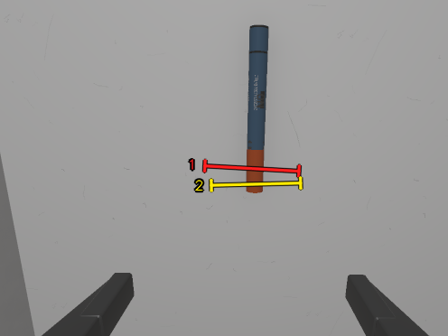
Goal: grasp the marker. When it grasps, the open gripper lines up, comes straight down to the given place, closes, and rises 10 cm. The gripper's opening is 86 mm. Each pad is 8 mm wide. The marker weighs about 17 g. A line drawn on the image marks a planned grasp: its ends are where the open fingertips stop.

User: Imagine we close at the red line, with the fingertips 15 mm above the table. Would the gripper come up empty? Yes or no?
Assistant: Yes
